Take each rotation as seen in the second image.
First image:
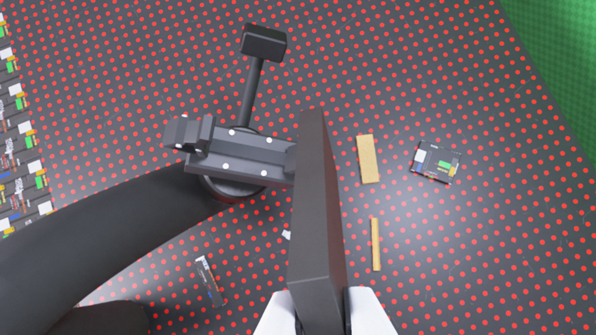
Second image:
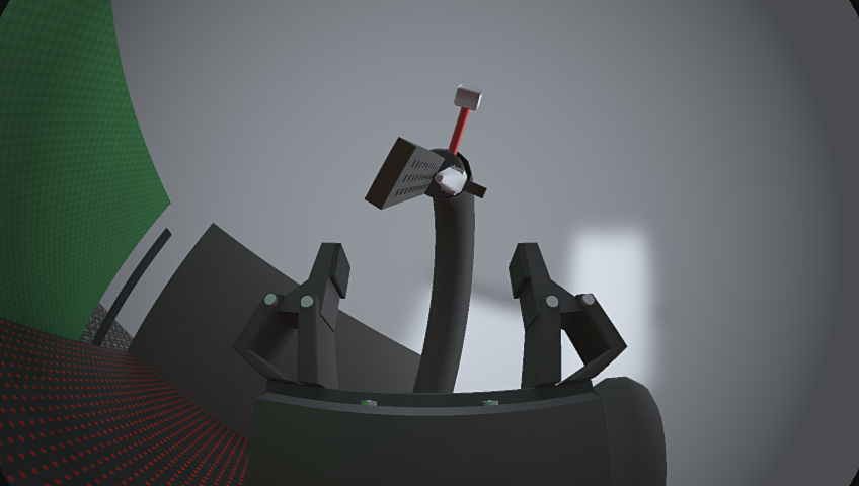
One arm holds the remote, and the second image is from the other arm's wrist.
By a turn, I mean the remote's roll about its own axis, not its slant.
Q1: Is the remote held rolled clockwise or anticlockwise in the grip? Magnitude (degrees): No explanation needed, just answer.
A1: 9° clockwise

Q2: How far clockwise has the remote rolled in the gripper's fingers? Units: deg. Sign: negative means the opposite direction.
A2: 9

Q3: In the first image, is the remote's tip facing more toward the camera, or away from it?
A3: away
